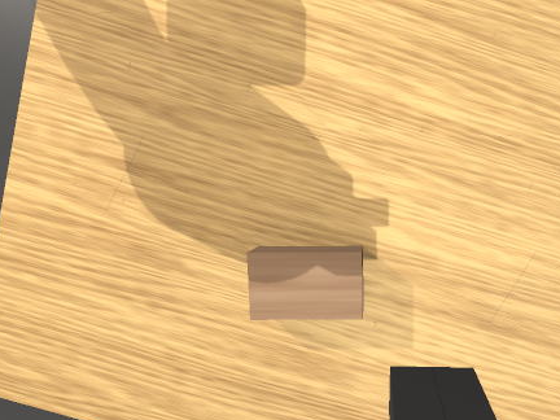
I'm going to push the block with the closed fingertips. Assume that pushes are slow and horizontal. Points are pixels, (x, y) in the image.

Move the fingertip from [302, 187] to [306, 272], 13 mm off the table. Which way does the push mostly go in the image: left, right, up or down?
down

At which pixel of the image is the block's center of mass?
[308, 281]

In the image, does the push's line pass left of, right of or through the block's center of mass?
Through it

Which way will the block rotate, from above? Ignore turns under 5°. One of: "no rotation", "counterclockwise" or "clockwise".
no rotation
